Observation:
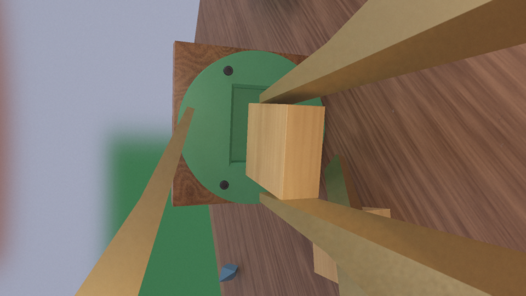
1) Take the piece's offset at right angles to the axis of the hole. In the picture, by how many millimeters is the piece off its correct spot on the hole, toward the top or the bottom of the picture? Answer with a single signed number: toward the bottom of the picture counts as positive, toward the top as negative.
+5.7 mm
